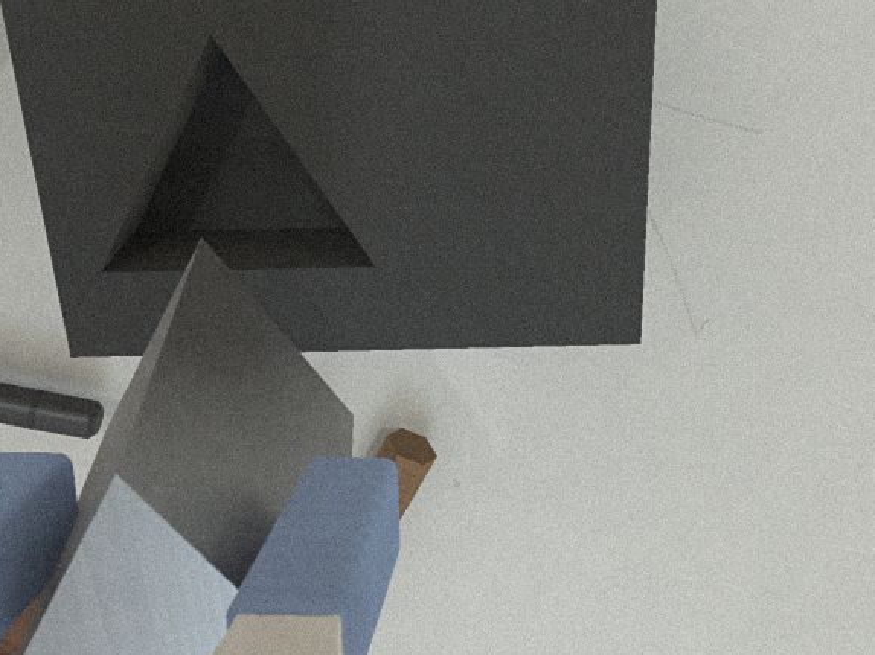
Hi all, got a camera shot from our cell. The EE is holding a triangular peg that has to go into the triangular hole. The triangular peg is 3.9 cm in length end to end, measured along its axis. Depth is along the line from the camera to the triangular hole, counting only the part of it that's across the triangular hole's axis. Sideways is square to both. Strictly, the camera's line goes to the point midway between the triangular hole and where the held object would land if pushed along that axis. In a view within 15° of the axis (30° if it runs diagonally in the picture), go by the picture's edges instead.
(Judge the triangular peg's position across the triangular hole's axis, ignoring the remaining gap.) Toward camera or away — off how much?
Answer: 12.3 mm away from the camera.

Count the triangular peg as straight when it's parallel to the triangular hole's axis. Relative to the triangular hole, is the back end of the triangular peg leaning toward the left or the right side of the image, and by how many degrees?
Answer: Toward the right side, 6.2 degrees

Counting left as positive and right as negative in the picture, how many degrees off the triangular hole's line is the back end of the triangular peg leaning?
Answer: -6.2°

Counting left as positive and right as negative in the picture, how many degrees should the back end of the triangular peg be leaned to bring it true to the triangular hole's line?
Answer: 6.2°

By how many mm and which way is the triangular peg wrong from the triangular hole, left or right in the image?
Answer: 8.7 mm right

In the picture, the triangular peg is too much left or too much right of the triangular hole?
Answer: Too much right

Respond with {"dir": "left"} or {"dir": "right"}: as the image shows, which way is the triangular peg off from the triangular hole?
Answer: {"dir": "right"}
